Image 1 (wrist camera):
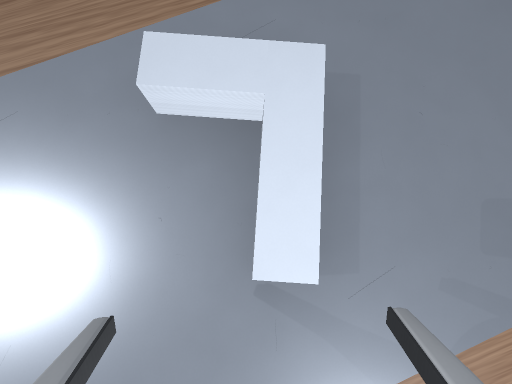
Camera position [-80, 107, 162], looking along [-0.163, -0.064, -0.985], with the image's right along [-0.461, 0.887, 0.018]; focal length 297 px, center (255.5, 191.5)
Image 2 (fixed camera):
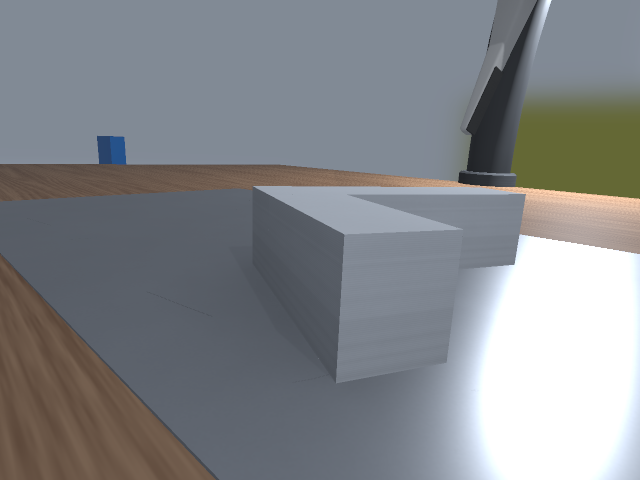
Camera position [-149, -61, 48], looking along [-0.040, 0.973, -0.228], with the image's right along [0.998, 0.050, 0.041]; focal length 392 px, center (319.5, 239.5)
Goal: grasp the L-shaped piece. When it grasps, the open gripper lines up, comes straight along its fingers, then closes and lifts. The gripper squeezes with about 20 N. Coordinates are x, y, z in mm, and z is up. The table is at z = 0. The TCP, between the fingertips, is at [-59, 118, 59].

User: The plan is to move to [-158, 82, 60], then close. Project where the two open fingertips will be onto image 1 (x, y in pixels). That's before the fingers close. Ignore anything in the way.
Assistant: [172, 33] and [401, 31]

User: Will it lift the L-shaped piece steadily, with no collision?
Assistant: No.

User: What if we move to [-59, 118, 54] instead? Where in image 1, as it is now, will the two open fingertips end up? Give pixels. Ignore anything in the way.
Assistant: [122, 319] and [379, 311]

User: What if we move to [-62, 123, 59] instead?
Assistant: [132, 320] and [402, 311]
